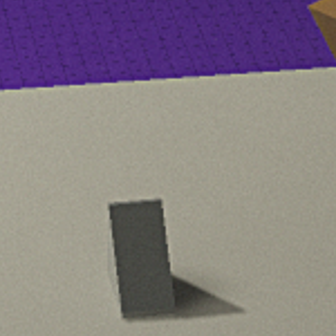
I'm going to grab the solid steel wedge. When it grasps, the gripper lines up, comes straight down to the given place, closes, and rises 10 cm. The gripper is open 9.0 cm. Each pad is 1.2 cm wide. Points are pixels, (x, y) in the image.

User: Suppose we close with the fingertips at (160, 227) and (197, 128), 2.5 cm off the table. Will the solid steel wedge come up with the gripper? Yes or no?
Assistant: No
